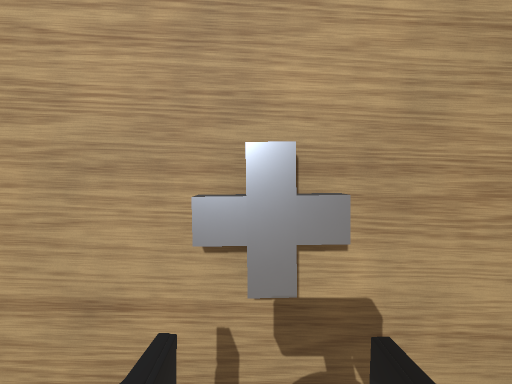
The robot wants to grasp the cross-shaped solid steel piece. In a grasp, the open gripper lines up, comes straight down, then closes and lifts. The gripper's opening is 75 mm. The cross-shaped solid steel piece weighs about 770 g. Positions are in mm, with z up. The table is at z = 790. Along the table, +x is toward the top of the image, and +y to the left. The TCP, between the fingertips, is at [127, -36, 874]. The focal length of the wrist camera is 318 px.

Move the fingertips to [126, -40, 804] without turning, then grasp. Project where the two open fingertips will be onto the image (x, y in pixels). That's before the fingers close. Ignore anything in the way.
[211, 295] and [334, 297]

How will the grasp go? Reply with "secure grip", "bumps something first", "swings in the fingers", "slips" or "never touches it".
swings in the fingers

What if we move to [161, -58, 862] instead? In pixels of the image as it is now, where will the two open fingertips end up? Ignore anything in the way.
[235, 264] and [412, 267]

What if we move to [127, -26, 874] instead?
[152, 359] and [345, 362]
